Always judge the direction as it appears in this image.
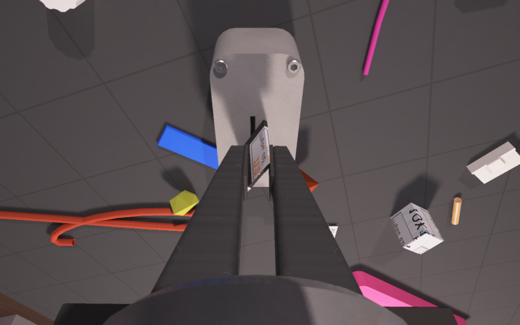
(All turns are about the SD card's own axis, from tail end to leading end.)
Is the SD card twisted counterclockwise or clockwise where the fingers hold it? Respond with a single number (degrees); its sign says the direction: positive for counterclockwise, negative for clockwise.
-31.9

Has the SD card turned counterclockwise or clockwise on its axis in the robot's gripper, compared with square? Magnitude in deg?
Clockwise, 31.9 deg
